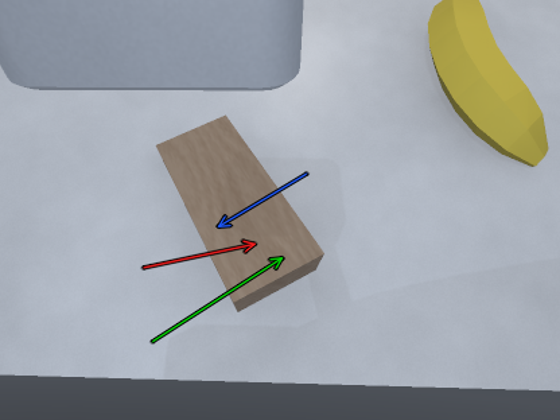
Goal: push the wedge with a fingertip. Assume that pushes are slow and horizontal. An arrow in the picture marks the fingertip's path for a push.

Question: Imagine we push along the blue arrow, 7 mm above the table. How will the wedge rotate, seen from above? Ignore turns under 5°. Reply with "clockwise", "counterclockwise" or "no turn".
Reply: counterclockwise
